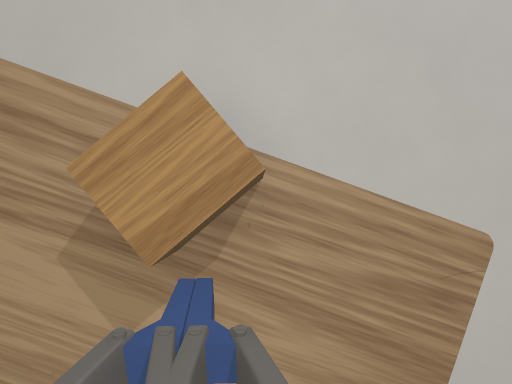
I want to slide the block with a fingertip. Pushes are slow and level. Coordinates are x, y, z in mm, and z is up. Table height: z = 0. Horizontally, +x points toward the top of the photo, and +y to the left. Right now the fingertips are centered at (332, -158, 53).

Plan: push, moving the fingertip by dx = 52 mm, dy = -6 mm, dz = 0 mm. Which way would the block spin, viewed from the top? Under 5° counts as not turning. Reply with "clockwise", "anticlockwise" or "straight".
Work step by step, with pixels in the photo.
The push goes from (196, 294) to (212, 175).
In the photo, it goes mostly up.
The center of mass is at (178, 174). Projected to the push's height, it's at (168, 169).
The push's line passes right of the center of mass.
Pushing up, right of the center of mass, turns it counterclockwise.
Answer: anticlockwise

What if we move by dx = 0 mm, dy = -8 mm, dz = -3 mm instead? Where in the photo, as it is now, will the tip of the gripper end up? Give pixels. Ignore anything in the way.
(216, 293)

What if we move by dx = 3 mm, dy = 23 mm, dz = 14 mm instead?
(133, 295)
